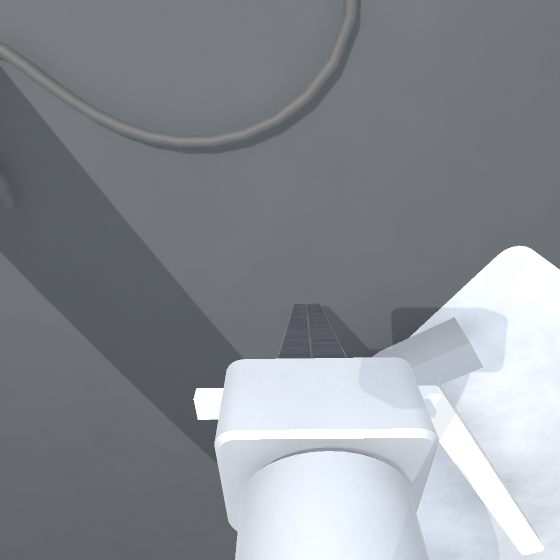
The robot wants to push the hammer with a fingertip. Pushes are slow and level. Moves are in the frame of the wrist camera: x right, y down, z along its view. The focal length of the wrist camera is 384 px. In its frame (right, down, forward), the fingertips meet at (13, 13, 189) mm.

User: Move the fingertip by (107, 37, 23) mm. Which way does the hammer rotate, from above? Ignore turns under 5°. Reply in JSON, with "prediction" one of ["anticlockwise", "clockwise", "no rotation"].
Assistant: {"prediction": "clockwise"}

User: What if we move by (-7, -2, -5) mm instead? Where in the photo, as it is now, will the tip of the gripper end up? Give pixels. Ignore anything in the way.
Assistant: (293, 304)
